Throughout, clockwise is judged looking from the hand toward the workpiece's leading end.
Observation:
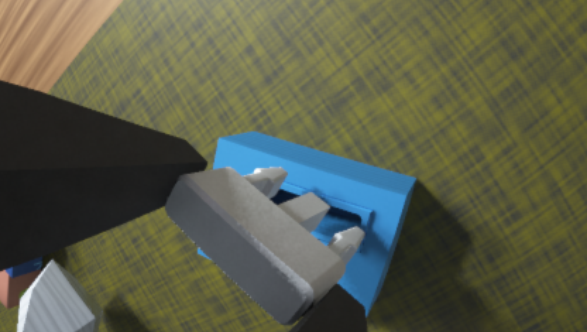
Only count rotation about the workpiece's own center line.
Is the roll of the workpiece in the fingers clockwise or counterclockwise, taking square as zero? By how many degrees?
Counterclockwise, 5°
